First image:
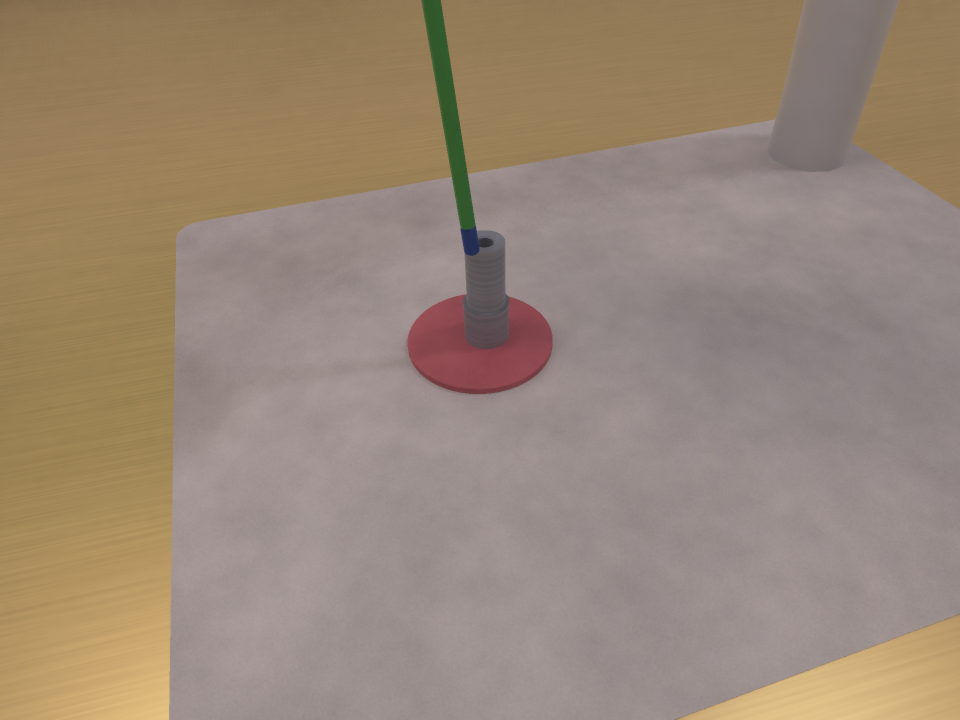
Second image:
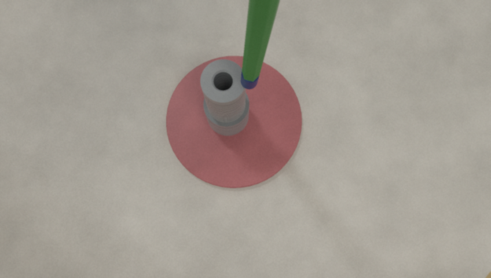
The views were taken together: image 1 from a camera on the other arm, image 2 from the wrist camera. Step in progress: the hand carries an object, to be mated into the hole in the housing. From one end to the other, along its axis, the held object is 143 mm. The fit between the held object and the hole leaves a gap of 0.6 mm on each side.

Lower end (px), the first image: (472, 252)
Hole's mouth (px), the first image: (484, 241)
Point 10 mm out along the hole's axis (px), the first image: (484, 223)
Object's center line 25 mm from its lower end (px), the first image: (464, 205)
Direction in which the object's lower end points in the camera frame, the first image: [0.13, 0.74, 0.66]
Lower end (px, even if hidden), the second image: (249, 81)
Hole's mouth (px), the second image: (223, 80)
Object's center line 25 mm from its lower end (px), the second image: (251, 65)
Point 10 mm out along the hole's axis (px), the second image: (221, 72)
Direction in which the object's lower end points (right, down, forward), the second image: [-0.04, 0.10, 0.99]
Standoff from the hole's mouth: 0 mm
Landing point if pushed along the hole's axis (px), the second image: (249, 81)
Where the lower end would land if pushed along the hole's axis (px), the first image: (472, 253)

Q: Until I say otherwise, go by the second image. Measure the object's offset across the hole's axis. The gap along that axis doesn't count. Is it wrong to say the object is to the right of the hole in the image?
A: No

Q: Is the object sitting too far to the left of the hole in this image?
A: No

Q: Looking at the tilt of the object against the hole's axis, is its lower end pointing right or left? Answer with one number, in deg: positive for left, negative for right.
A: 1

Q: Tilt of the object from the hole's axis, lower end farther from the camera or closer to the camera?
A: Farther

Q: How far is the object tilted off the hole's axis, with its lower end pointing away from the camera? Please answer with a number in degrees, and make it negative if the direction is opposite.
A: 6

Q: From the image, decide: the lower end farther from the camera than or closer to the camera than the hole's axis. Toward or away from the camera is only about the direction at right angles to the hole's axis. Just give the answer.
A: Closer

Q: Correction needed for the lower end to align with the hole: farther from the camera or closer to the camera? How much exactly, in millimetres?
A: 1 mm farther
